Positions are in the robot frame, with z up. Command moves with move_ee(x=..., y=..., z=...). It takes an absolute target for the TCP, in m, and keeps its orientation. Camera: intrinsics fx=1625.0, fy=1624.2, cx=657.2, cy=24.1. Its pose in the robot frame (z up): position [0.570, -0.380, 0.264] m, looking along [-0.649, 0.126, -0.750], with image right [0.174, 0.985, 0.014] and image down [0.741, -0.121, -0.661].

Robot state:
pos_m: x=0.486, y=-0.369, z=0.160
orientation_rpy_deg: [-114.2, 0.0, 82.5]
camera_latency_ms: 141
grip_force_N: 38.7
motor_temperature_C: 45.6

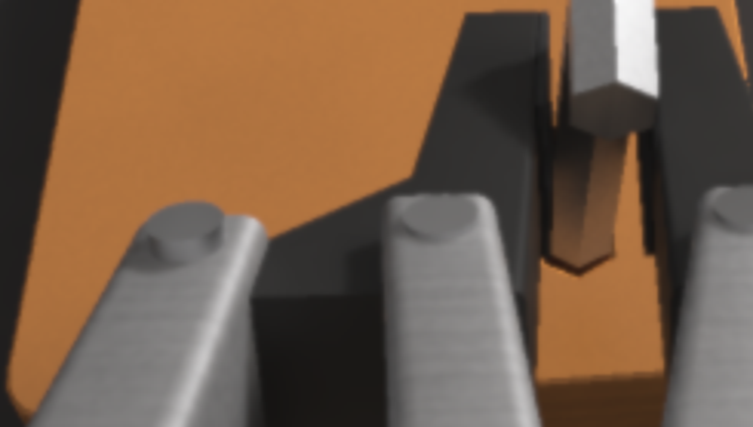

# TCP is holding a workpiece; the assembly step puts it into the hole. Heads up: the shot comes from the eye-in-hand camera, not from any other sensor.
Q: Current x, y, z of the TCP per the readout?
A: x=0.486, y=-0.369, z=0.160
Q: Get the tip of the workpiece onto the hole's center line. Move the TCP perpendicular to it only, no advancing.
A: move_ee(x=0.481, y=-0.369, z=0.160)
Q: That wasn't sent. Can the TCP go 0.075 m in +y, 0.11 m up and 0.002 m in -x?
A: move_ee(x=0.484, y=-0.294, z=0.270)
